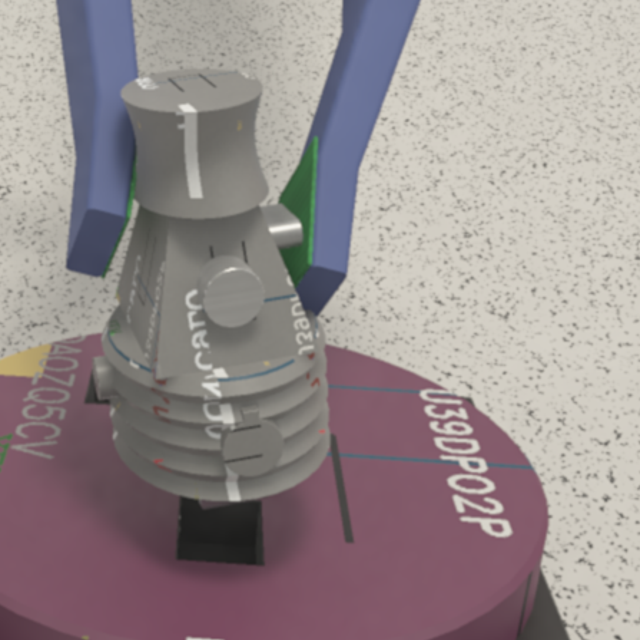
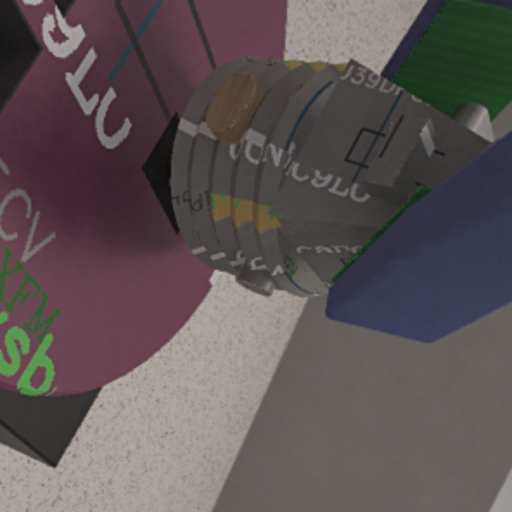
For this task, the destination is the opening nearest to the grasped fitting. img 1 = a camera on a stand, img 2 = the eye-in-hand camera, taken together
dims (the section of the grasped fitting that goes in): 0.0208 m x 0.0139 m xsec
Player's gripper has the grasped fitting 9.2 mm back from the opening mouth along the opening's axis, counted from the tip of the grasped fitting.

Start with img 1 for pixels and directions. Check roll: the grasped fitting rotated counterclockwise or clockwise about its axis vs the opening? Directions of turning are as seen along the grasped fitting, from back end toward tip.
counterclockwise
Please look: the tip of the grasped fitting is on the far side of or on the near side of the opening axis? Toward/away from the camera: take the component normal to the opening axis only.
far side
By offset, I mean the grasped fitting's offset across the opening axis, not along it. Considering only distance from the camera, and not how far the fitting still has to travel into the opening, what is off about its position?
It is too far from the camera
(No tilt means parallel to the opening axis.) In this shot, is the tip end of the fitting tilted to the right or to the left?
It's tilted to the right.
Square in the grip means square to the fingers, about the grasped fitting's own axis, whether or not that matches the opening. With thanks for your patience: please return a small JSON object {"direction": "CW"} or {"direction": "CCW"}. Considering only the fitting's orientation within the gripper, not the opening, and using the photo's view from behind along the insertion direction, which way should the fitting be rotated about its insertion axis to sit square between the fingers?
{"direction": "CW"}
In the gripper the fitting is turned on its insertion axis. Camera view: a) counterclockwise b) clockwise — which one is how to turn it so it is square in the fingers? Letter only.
b
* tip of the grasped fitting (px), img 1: (223, 479)
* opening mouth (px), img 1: (220, 528)
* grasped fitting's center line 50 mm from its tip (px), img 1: (203, 247)
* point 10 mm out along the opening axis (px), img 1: (223, 486)
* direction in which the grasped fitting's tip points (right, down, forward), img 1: [0.10, 0.92, 0.38]
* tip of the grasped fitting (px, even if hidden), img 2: (203, 166)
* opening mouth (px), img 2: (176, 175)
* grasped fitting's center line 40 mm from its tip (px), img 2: (366, 199)
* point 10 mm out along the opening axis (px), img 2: (211, 178)
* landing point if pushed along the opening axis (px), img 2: (171, 164)
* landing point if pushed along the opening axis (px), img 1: (220, 518)
